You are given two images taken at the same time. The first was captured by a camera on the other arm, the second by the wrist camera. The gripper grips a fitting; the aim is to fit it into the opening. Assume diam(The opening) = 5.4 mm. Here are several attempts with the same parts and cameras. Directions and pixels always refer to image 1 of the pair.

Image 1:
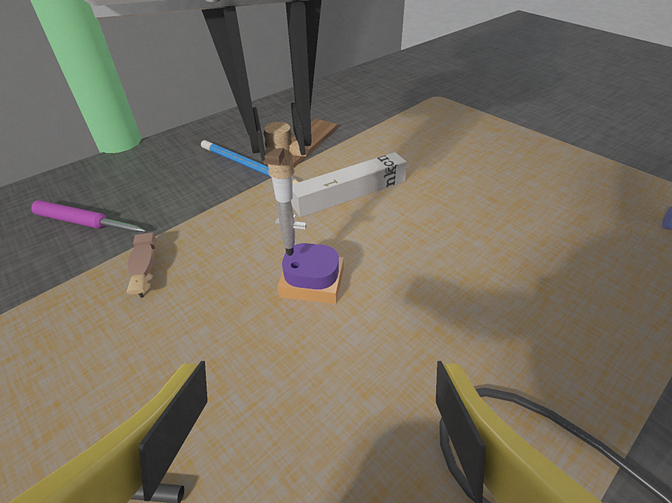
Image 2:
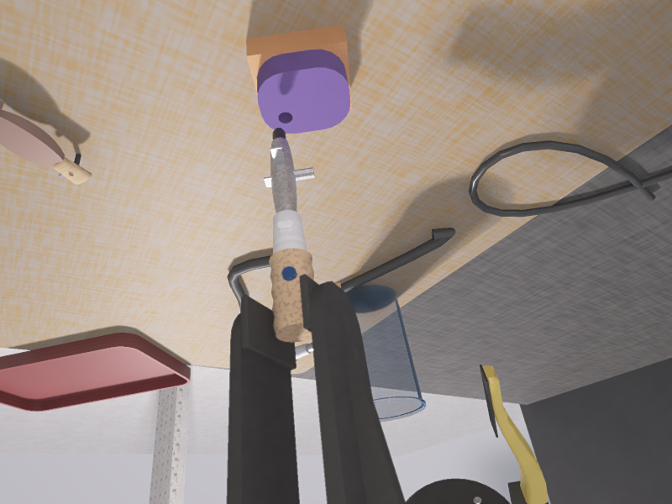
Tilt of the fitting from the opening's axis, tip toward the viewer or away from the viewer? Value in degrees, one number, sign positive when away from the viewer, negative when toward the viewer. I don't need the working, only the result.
0
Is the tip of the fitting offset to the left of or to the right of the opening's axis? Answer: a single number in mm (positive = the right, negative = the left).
-2.1
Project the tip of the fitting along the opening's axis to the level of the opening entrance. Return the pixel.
(291, 263)

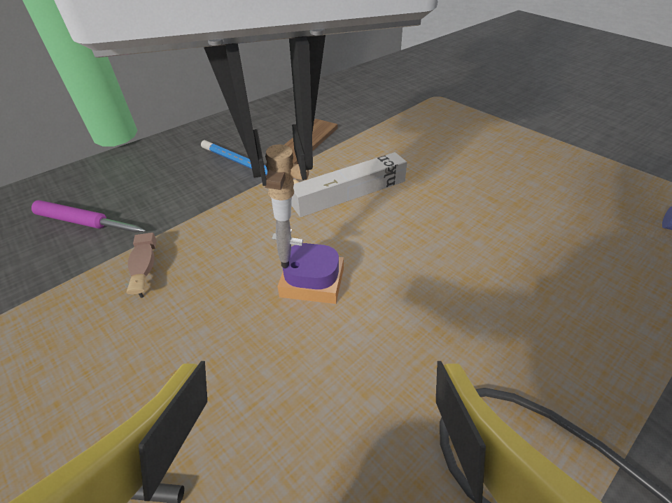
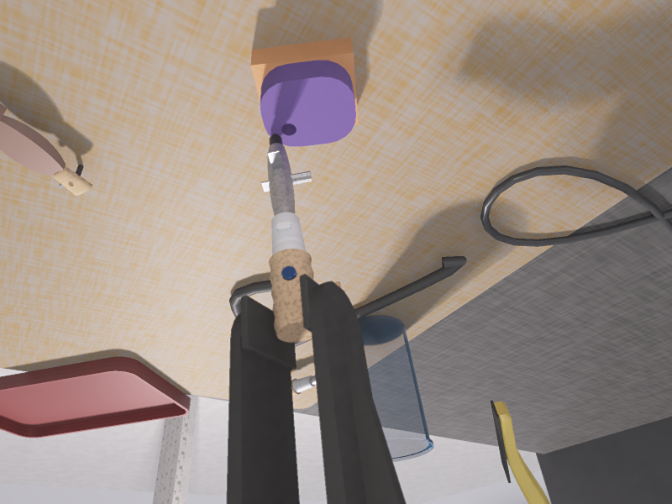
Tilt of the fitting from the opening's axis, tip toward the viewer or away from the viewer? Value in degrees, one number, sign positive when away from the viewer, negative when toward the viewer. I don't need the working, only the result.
3
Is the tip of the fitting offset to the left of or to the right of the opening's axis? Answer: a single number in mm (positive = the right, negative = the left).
-6.0
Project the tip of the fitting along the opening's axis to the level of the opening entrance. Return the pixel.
(285, 266)

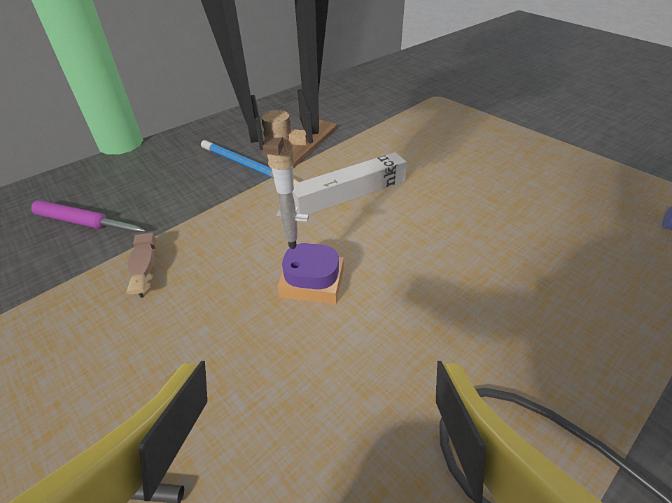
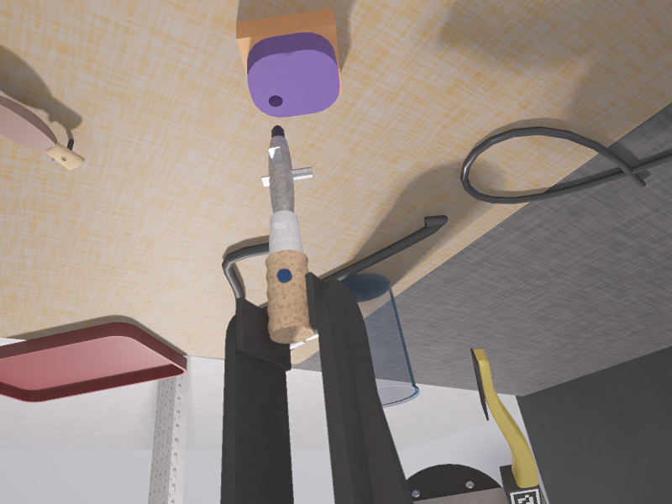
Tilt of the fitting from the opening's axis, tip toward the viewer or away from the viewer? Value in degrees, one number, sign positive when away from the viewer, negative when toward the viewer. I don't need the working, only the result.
0
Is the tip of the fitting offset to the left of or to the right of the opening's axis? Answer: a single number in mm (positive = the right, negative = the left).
0.0
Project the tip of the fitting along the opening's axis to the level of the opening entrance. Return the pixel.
(295, 265)

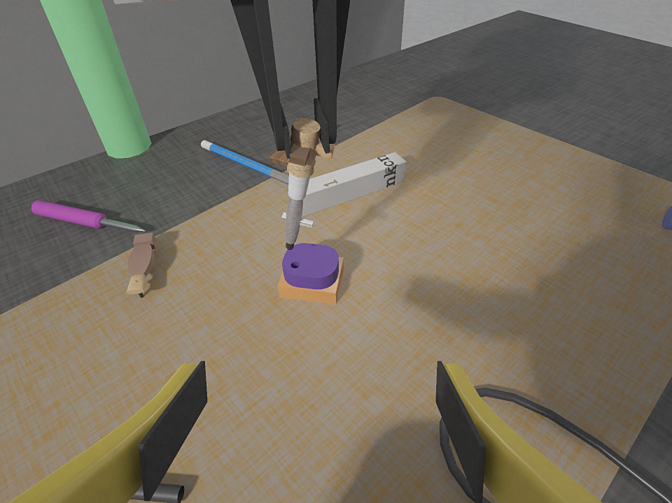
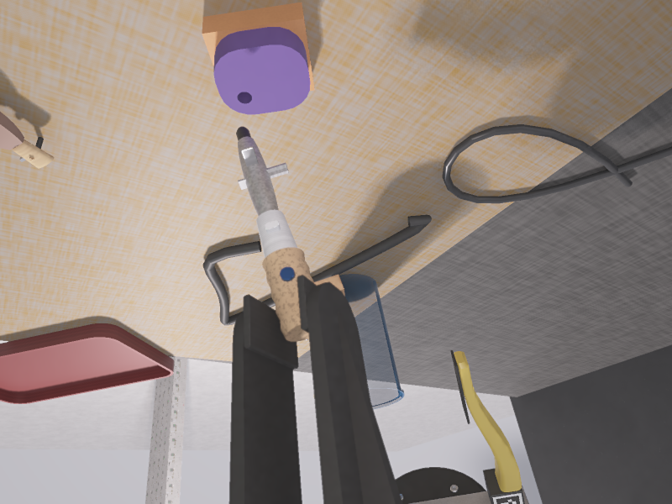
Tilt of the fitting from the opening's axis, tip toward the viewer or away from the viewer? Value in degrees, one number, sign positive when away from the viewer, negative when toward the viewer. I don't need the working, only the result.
6
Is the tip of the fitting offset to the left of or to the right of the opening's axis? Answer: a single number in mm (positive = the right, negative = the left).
-2.0
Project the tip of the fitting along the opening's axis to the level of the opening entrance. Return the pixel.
(292, 266)
